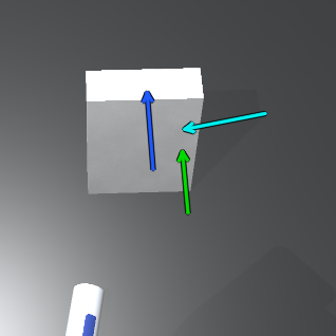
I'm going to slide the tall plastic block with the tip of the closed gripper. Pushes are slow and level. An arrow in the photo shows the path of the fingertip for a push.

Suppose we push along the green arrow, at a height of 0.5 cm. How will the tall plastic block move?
It slides, and turns counterclockwise by about 35° (seen from above).
